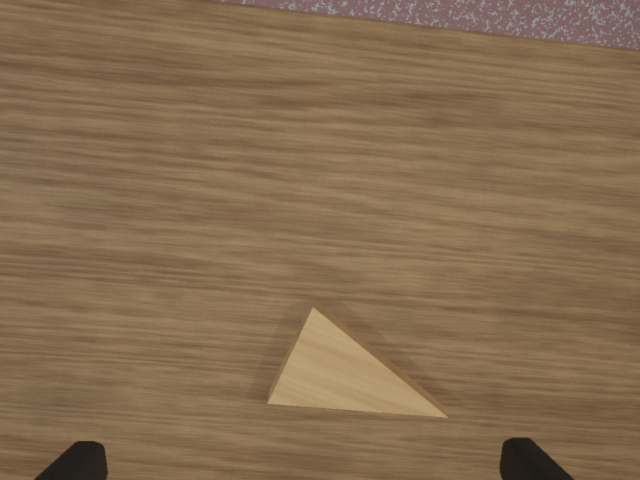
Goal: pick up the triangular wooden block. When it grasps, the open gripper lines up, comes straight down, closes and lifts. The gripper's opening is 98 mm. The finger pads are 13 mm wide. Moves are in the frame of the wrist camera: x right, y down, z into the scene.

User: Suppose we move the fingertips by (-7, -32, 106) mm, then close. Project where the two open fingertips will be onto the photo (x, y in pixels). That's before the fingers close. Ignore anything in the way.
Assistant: (206, 282) and (393, 283)

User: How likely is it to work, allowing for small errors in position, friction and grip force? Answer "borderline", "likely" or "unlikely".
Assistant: unlikely
